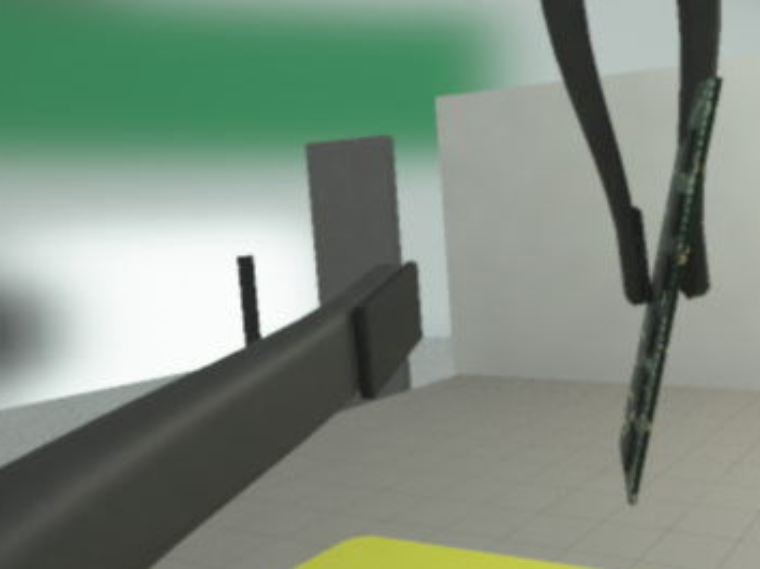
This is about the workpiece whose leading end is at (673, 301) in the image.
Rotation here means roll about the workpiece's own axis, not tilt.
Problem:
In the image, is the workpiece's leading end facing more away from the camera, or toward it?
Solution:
toward
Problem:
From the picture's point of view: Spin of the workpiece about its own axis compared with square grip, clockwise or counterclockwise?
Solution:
clockwise
